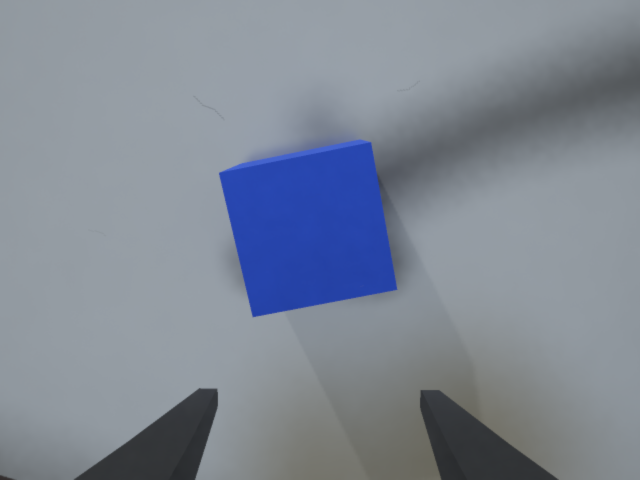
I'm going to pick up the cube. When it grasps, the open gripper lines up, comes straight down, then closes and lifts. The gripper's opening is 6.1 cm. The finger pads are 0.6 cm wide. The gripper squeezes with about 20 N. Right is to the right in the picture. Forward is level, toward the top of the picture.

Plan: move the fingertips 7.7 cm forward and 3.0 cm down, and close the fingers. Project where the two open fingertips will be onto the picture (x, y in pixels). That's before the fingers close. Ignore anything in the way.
(227, 135) and (413, 137)

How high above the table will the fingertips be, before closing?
2.8 cm

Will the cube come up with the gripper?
No
